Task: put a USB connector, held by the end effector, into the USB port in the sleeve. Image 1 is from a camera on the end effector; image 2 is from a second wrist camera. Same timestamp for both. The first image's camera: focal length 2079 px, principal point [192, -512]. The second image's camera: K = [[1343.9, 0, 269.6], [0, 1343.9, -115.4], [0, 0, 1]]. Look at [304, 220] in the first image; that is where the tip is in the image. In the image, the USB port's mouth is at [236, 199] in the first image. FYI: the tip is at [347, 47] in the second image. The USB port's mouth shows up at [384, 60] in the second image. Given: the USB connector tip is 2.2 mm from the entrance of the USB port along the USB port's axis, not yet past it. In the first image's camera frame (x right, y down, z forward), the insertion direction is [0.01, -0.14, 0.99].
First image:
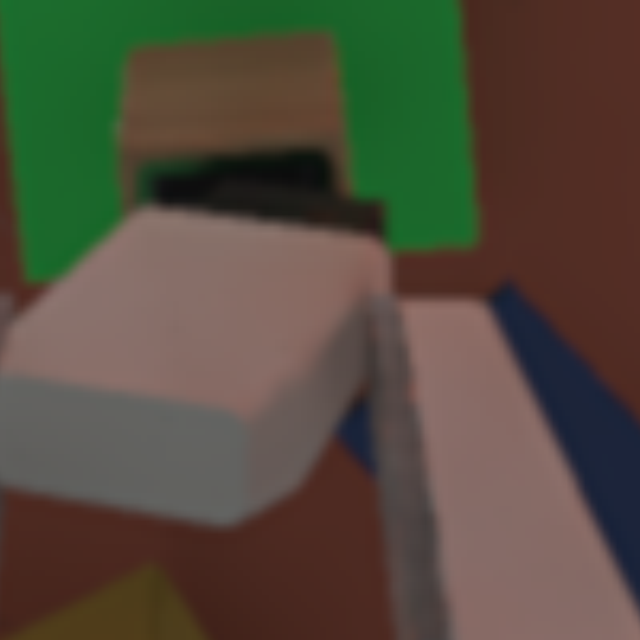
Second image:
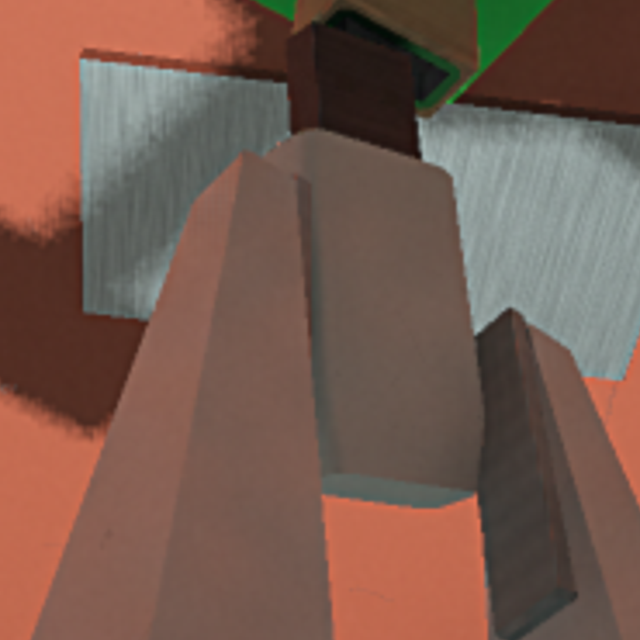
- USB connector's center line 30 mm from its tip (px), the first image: [171, 379]
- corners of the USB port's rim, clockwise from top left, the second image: [345, 15], [451, 73], [422, 102], [317, 47]
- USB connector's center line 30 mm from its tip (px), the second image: [376, 366]
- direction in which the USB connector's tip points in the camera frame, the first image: [0.31, 0.03, 0.95]
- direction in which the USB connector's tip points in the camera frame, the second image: [-0.04, -0.79, 0.61]
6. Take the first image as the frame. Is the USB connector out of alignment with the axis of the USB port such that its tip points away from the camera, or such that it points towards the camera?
away
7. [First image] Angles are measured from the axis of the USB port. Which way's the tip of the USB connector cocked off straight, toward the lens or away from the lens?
Away
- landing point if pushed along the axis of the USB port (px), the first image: [303, 206]
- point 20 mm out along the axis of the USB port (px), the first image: [238, 353]
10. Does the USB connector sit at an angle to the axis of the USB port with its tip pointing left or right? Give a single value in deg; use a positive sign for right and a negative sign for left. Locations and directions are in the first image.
16
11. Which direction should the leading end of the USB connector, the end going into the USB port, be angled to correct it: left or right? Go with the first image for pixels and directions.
left
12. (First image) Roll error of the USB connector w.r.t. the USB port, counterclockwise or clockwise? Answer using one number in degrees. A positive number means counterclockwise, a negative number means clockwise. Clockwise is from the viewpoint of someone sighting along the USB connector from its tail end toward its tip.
-6
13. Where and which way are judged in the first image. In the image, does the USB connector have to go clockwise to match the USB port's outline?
No.
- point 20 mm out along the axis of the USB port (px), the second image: [378, 217]
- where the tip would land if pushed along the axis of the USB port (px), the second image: [349, 32]
